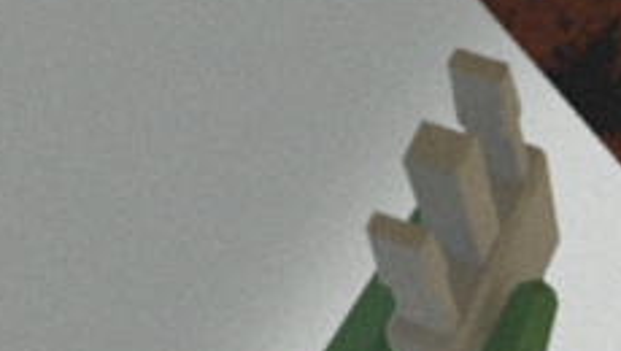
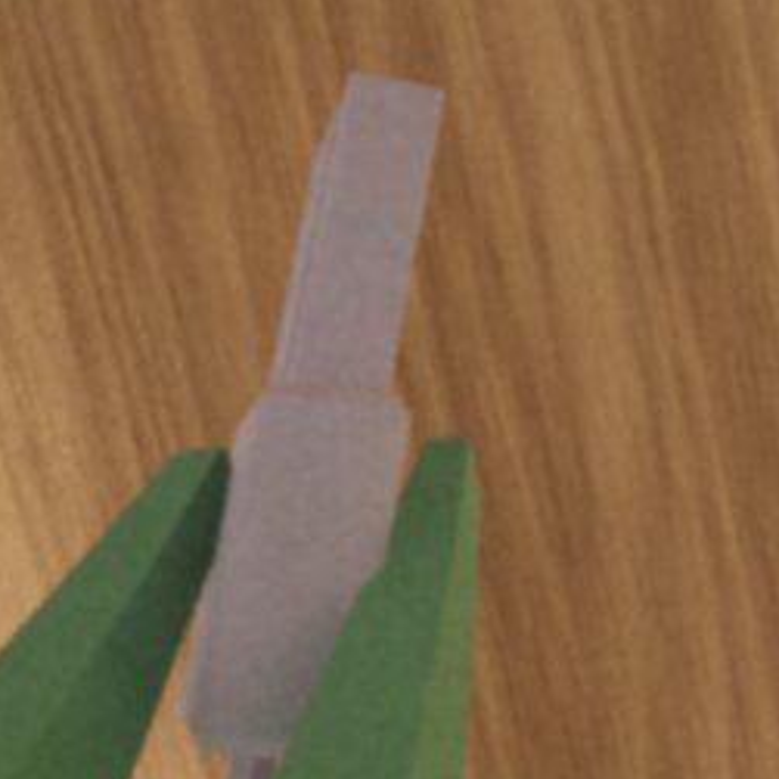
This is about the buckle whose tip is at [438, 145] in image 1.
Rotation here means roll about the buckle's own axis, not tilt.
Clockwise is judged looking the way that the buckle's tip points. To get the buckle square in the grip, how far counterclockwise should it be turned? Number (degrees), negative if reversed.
+24.8
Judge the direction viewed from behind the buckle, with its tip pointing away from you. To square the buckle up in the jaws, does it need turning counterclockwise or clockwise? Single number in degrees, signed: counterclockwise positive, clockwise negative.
+24.8
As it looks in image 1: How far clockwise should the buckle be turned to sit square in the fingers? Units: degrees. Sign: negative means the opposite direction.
+24.8
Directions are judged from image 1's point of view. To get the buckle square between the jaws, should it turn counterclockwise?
no
